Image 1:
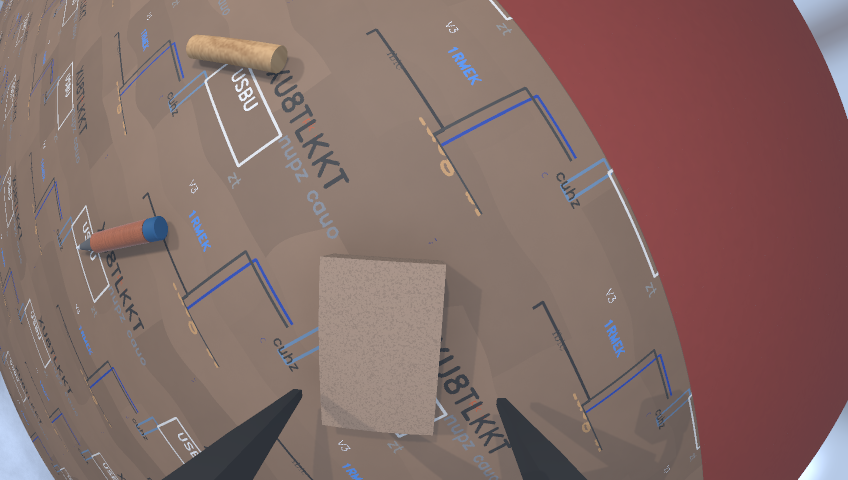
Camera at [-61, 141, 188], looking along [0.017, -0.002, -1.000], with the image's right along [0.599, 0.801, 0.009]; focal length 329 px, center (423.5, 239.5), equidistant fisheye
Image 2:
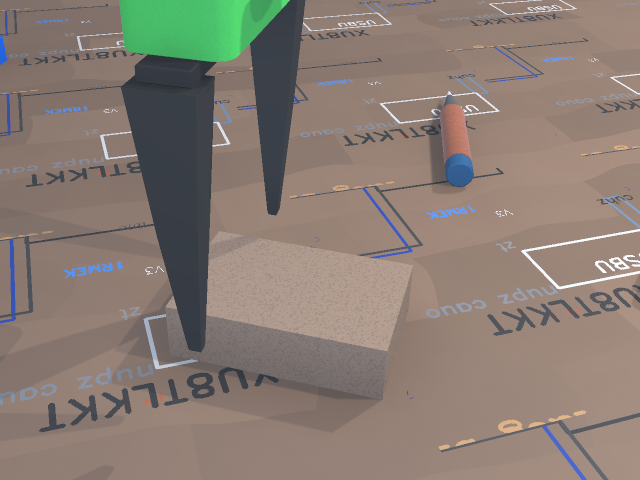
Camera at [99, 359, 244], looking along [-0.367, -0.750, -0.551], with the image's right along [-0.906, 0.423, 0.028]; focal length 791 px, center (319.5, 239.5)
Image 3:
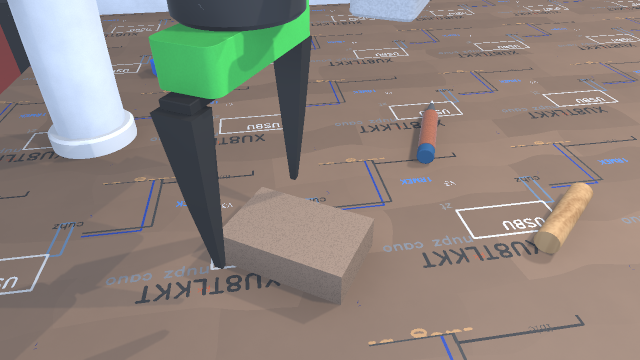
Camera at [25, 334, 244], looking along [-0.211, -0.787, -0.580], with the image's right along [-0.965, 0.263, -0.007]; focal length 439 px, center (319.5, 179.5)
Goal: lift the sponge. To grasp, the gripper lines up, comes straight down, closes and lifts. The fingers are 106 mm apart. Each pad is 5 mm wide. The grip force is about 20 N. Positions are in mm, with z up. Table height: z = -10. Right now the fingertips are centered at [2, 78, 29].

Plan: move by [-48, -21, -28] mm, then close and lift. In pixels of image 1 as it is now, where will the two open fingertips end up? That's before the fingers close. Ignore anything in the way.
[249, 329] and [413, 343]

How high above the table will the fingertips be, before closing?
12 mm

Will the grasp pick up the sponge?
No.

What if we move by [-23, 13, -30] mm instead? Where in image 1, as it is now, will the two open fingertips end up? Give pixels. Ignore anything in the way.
[308, 333] and [482, 341]

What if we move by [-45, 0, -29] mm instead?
[273, 316] and [444, 326]
